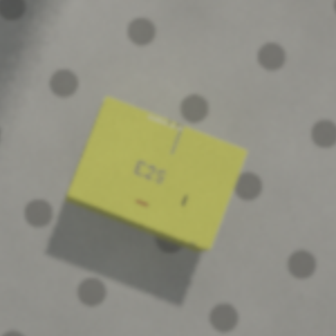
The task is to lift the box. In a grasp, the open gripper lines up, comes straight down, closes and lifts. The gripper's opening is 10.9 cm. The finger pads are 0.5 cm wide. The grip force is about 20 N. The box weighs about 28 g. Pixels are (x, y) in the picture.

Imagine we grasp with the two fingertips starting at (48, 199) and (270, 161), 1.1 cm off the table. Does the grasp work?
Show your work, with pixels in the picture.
Way in: clear.
The fingers overlap it by 2.1 cm from their tips.
Width at the pads: 8.4 cm
Once gripped, the pads press on it about 15° from head-on.
Weight: about 28 g
Center of mass: (152, 176), 0.5 cm horizontally from the middle of where it's gripped
The pads can hold that.
Answer: Yes.
